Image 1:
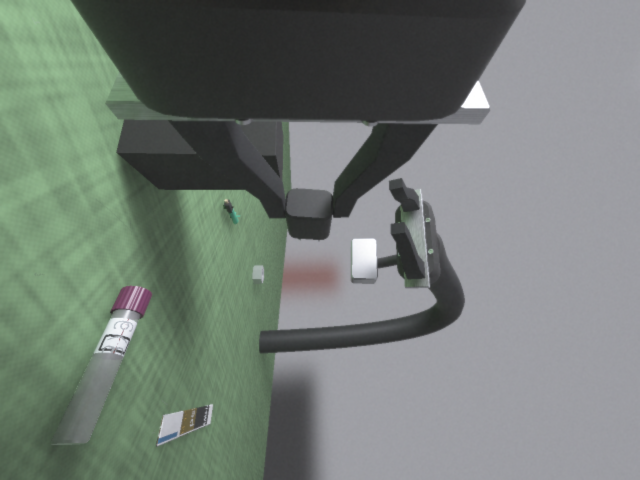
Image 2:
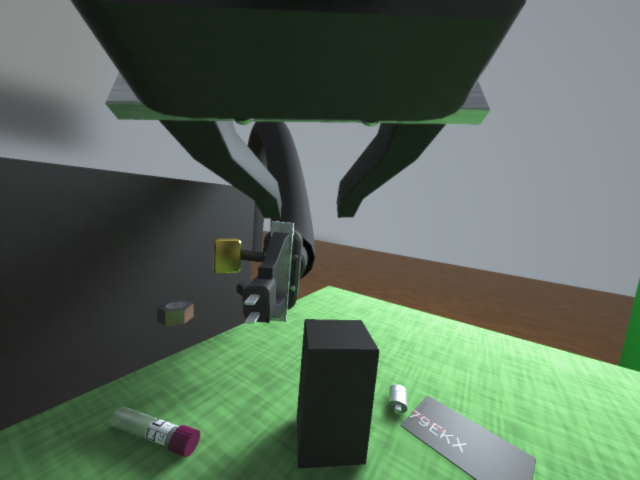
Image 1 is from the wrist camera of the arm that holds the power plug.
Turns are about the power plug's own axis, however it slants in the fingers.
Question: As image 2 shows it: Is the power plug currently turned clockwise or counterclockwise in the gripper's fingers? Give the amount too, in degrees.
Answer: Counterclockwise, 5°
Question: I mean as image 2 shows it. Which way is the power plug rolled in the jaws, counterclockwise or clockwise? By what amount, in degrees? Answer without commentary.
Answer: Counterclockwise, 5°
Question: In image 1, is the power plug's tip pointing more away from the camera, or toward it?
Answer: Away
